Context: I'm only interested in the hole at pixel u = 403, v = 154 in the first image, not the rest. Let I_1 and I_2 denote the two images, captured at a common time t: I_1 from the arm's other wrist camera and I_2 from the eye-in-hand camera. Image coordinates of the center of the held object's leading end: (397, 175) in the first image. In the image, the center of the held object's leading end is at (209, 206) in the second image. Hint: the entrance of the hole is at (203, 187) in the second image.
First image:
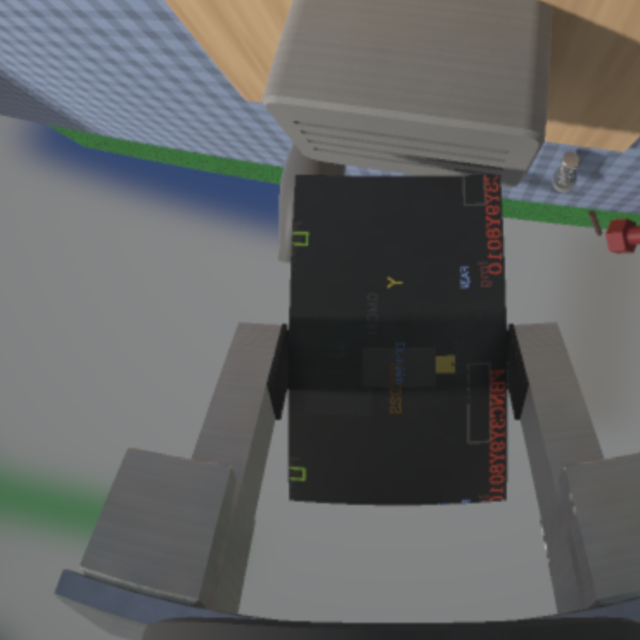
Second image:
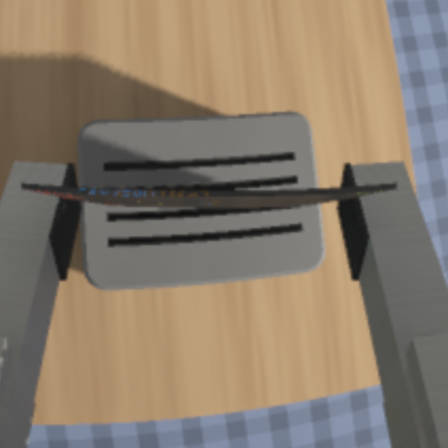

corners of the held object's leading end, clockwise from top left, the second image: (114, 202), (303, 202), (303, 206), (114, 206)
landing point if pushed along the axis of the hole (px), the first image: (402, 148)
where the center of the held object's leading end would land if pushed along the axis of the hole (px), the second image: (204, 207)
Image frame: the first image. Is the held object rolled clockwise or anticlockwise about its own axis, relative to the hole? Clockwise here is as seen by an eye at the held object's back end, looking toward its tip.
clockwise
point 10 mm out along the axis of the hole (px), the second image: (210, 185)
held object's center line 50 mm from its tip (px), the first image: (397, 370)
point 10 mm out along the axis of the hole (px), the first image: (396, 189)
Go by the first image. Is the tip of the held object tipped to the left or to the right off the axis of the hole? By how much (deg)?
left, 10°
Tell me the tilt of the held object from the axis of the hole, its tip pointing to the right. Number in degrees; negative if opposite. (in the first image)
-10
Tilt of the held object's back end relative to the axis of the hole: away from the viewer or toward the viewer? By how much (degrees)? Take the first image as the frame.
toward, 1°
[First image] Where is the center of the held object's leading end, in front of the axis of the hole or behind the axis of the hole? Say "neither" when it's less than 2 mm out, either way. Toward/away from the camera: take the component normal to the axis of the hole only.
in front
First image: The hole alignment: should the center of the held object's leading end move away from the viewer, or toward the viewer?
away
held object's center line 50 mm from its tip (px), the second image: (209, 201)
